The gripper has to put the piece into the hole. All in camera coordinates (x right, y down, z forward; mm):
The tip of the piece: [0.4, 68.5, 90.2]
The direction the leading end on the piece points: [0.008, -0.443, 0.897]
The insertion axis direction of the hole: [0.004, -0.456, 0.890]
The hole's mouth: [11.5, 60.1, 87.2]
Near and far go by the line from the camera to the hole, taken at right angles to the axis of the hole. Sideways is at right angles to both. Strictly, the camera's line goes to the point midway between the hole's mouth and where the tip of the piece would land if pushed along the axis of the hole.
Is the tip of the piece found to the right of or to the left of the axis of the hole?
left
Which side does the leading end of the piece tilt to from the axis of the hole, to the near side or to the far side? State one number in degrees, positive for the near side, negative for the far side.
-0.9
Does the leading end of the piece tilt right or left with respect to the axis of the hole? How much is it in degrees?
right, 0.2°
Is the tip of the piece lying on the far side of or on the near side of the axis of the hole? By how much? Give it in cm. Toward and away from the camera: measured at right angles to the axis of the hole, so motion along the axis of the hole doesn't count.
far side, 0.8 cm
